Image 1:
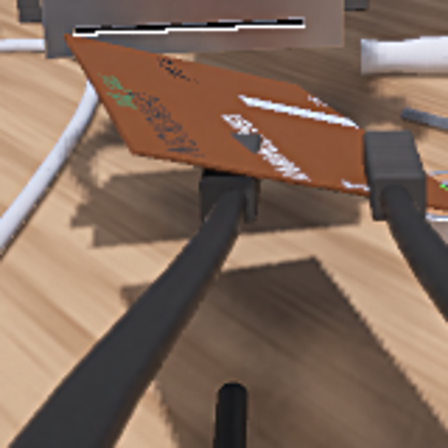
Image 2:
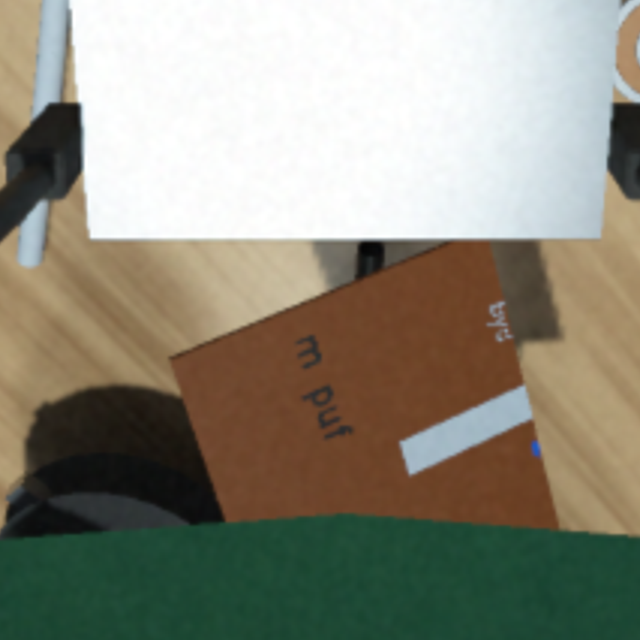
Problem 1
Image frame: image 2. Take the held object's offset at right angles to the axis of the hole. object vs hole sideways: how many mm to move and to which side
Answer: 0.9 mm, right
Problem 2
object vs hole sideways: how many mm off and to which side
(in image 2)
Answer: 0.9 mm, left
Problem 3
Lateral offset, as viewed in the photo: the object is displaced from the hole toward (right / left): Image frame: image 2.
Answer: Left
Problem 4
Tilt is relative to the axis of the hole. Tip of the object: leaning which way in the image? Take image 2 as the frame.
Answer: Left
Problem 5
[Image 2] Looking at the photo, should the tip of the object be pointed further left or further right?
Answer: It should be pointed further right.
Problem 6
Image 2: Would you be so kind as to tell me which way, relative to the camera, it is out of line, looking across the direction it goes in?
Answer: Away from the camera
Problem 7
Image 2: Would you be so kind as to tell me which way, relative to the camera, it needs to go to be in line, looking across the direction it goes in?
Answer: Toward the camera
